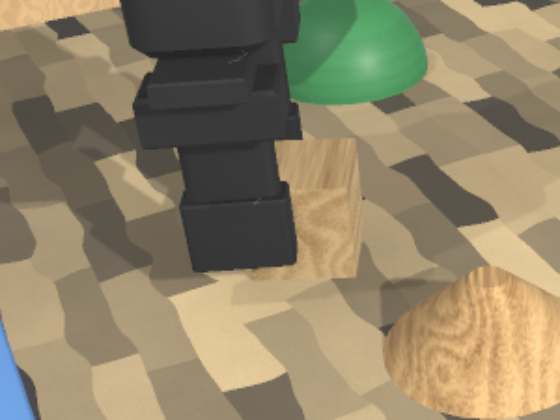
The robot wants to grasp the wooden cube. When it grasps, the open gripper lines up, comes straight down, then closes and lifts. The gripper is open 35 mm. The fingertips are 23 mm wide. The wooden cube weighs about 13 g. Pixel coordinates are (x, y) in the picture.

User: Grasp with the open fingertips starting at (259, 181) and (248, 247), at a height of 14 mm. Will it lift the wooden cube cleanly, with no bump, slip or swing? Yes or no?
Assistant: Yes
